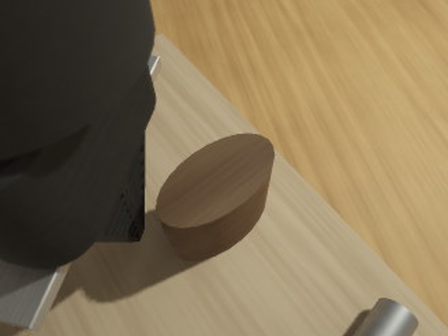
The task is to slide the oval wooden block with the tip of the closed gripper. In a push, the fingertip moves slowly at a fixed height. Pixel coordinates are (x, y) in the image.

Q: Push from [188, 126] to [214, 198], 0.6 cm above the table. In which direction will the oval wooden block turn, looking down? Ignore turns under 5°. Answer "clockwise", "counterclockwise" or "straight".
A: straight
